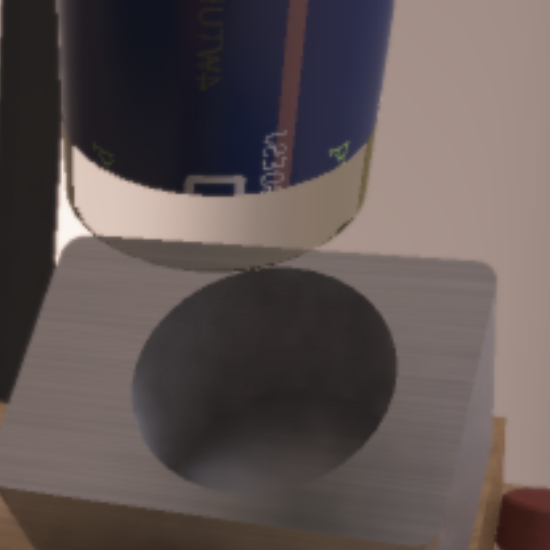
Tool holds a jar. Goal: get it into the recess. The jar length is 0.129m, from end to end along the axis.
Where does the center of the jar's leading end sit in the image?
x=213, y=188
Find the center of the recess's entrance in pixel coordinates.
x=260, y=377
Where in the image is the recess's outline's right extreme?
x=393, y=340
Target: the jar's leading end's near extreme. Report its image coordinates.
x=243, y=270
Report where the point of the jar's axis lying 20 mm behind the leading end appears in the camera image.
x=218, y=94
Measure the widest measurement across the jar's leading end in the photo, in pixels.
279
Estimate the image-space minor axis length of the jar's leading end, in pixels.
157
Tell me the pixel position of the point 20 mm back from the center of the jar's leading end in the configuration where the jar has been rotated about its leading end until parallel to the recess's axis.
x=196, y=117
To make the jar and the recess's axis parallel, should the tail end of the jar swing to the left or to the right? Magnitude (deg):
14 deg left
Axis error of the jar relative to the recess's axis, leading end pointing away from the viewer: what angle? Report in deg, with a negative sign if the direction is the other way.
-15
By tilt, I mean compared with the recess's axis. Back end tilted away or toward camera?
away
